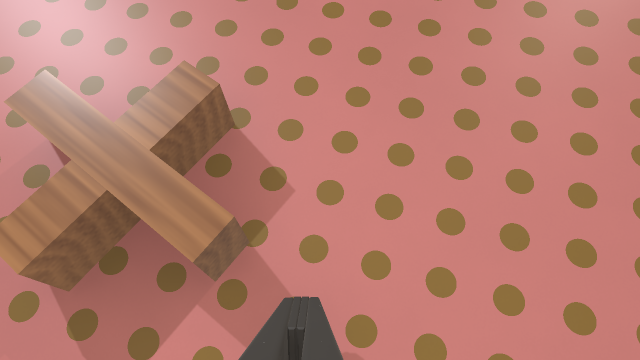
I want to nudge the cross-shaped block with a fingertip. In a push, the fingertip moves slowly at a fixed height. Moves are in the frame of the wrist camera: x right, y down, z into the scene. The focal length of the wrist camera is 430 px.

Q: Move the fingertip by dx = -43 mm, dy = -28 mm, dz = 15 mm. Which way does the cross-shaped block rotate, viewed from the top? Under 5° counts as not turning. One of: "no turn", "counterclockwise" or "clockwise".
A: no turn

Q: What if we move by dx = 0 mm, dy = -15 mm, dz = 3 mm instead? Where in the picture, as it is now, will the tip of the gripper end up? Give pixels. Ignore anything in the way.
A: (302, 268)

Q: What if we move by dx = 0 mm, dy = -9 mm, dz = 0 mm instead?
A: (302, 289)
